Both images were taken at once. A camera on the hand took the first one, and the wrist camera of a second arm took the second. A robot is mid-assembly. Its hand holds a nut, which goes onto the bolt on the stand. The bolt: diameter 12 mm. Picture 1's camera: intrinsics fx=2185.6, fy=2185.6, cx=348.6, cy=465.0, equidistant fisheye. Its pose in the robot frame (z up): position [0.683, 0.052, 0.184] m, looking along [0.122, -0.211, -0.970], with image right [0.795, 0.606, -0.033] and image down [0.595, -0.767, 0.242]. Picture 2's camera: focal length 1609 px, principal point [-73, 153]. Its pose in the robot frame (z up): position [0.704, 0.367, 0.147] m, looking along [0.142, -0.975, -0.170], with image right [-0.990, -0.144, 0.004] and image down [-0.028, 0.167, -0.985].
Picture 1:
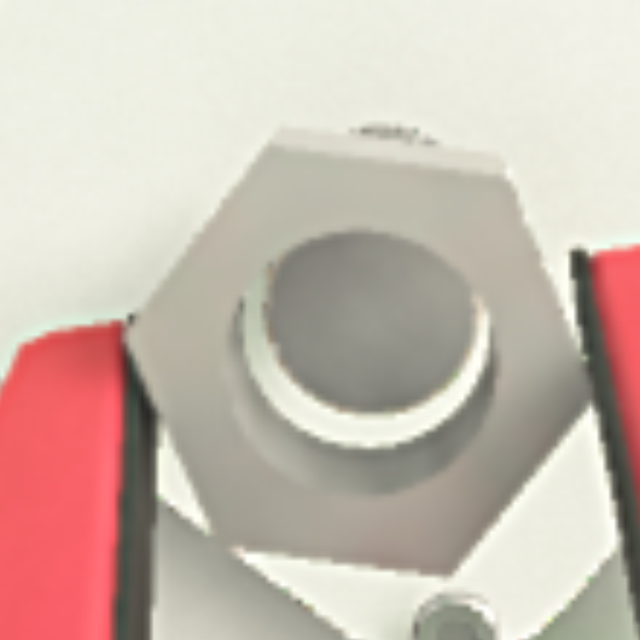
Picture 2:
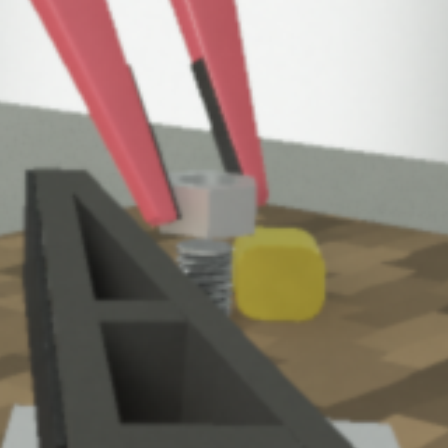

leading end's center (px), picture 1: [366, 326]
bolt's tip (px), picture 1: [372, 311]
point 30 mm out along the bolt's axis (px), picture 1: [355, 444]
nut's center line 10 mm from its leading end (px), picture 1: [360, 364]
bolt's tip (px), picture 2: [205, 245]
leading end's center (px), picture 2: [206, 227]
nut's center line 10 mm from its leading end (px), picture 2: [207, 180]
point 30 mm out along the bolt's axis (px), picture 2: [209, 103]
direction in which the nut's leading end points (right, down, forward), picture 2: [0.00, 0.99, 0.17]
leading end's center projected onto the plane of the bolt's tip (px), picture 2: [205, 244]
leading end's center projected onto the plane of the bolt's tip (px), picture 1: [367, 313]
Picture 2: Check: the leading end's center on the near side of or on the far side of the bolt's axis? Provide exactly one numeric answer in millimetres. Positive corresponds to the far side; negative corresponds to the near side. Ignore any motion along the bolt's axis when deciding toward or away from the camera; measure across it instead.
0.2
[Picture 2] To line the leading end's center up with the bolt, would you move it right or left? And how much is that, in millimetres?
left, 0.1 mm
